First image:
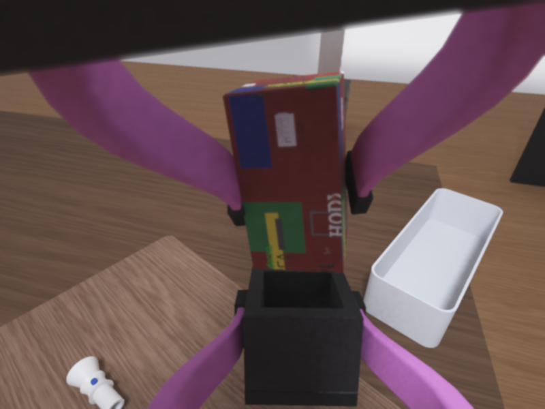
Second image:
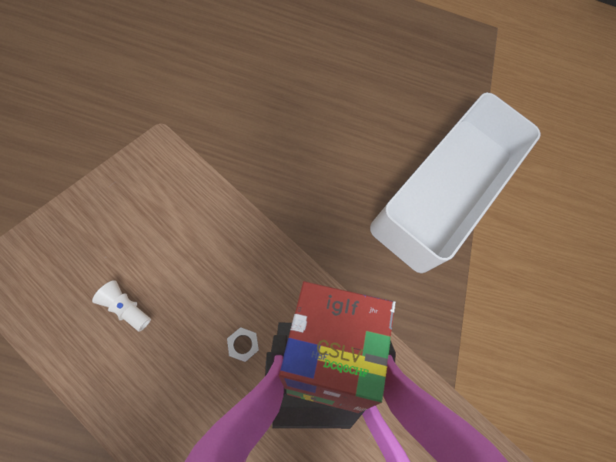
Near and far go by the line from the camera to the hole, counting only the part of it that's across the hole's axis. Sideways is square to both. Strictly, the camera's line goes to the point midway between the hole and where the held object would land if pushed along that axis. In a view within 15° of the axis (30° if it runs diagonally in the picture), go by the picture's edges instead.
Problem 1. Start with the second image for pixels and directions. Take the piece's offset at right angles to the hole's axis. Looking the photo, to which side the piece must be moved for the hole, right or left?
Left
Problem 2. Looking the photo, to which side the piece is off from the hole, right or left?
Right
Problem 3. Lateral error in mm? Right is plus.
6 mm
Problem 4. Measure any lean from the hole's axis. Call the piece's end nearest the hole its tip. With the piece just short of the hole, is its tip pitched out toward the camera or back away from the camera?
Back away from the camera
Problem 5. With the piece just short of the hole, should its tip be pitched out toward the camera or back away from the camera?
Out toward the camera
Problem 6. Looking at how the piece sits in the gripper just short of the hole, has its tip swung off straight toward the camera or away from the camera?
Its tip has swung 13.8° away from the camera.
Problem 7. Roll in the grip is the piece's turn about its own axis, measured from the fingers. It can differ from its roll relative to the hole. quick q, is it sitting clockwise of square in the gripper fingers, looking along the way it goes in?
yes
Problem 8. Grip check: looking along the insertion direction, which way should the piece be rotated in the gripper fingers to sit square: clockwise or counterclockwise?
Counterclockwise
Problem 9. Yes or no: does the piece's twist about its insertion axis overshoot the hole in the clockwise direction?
Yes
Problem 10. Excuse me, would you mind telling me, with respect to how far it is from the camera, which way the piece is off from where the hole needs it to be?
Too near the camera
